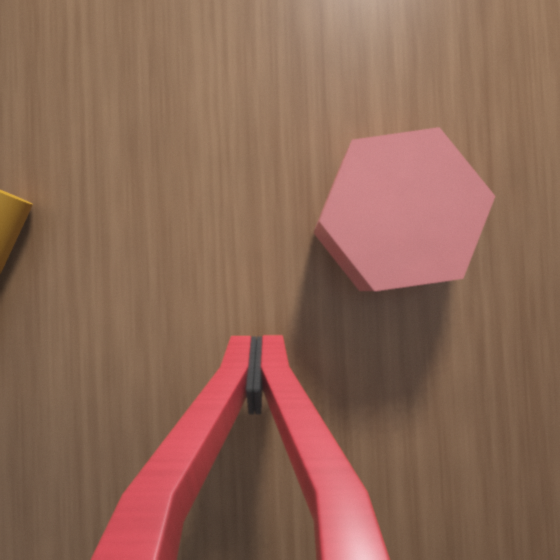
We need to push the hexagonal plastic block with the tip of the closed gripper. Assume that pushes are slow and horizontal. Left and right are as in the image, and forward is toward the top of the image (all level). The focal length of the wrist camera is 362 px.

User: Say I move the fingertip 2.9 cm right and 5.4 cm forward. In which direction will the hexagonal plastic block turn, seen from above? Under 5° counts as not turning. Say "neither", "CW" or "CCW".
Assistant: CW
